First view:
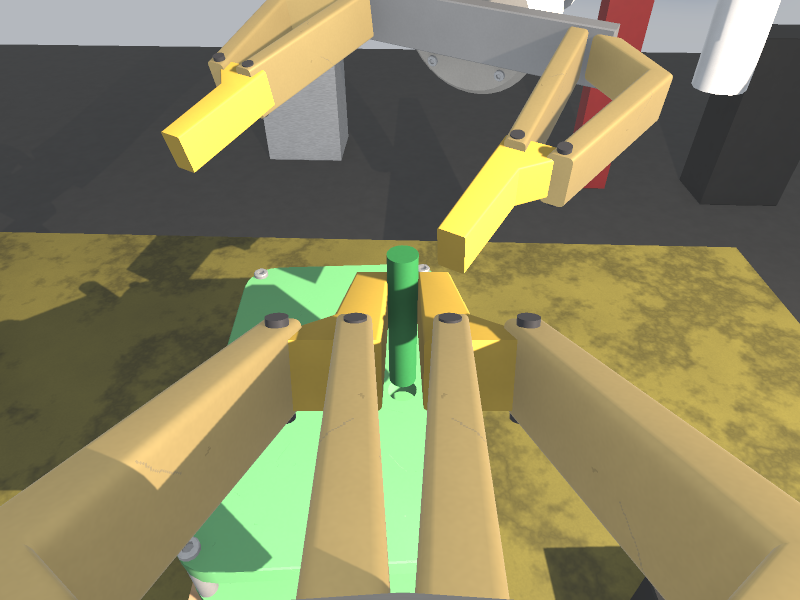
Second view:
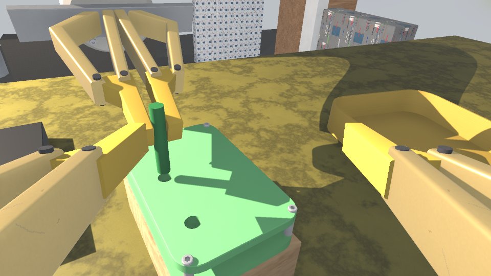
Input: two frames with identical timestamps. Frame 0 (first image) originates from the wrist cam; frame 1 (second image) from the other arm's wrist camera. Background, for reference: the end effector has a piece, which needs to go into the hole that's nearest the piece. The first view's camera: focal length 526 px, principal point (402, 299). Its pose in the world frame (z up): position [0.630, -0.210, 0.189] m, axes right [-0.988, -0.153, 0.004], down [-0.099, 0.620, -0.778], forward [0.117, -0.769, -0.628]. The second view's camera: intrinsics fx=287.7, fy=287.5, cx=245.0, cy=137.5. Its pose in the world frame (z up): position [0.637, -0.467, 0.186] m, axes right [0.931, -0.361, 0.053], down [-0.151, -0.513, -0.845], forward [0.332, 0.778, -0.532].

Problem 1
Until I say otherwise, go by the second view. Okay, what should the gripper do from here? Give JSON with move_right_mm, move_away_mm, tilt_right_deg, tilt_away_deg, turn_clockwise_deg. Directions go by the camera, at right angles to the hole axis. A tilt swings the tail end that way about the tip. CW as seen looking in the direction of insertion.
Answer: {"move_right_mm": 0.1, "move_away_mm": 0.0, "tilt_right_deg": 0, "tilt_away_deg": 0, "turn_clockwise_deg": 0}
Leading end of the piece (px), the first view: (402, 377)
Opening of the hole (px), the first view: (402, 389)
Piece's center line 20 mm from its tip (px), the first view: (402, 328)
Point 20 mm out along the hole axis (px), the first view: (402, 343)
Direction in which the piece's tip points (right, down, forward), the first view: [0.00, 0.78, 0.63]
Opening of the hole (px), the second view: (165, 177)
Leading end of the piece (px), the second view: (163, 170)
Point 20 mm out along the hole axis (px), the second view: (161, 151)
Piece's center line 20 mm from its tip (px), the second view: (160, 143)
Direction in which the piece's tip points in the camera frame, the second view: [-0.06, 0.85, 0.53]
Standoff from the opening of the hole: 5.8 mm
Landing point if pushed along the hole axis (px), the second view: (164, 177)
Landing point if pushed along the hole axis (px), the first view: (402, 389)
